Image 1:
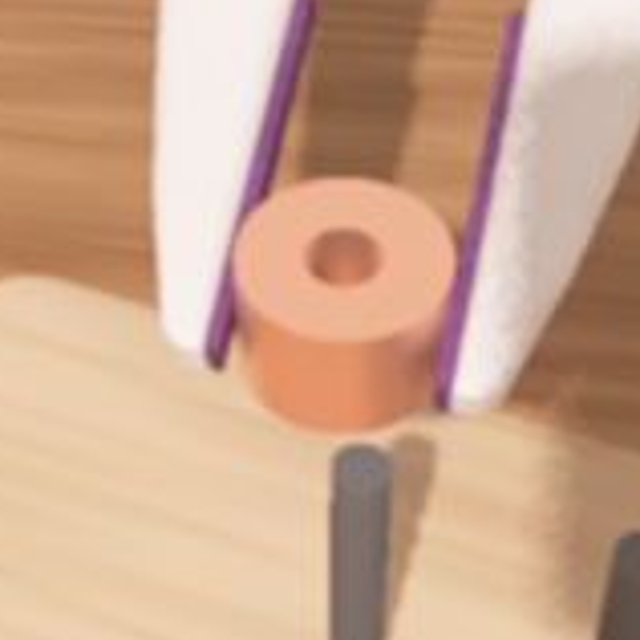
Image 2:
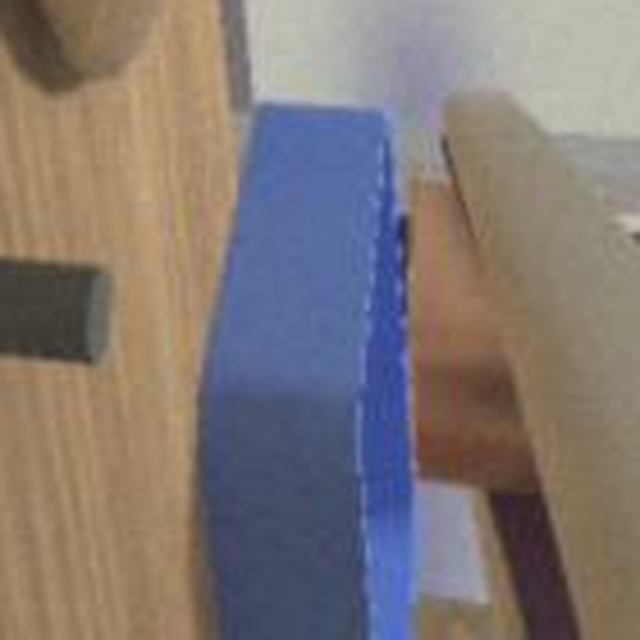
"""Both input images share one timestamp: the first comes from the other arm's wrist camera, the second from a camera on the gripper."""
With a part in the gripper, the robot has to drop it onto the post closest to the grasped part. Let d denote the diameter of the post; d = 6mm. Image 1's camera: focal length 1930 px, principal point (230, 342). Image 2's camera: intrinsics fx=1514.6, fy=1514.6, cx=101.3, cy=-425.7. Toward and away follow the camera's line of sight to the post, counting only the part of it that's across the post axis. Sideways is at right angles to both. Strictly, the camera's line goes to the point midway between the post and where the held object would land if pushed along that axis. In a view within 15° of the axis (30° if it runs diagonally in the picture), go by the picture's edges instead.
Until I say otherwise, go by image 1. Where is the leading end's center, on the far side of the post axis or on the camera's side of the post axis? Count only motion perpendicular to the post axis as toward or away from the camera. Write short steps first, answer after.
Image 1: leading end at (341, 354), post at (361, 467)
Image 2: leading end at (416, 321), post at (100, 315)
Let g be the gap along the axis, d the offset away from image 1's camera, and s the offset to the right in image 1
s ≈ -2.0 mm
In image 1 it looks 9.6 mm out along the axis: 0.6 g + 0.8 d + 0.01 s = 9.6
In image 2 it looks 20.6 mm out along the axis: 0.97 g - 0.15 d - 0.2 s = 20.6
Solving: g = 20.3 mm, d = -3.2 mm
So: Camera's side

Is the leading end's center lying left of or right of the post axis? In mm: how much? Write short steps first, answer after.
Leading end at (341, 354), post at (361, 467)
Gap along the axis ≈ 20.4 mm
Pushed straight on, it lands at (339, 495)
Its miss has a component of 21.4 px left
Scale that way ≈ 10.58 px/mm
Offset = 21.4 / 10.58 = 2.0 mm
So: Left, 2.0 mm

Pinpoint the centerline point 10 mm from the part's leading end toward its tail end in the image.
(343, 275)

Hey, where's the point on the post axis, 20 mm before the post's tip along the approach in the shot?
(366, 328)

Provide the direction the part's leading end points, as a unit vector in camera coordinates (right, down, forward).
[0.03, 0.65, 0.76]

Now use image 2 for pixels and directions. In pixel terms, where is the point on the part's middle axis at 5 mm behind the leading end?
(495, 329)

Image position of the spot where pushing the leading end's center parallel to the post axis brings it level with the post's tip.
(114, 292)

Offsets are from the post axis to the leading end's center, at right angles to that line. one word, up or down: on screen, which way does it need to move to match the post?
down

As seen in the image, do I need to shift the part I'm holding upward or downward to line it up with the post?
downward
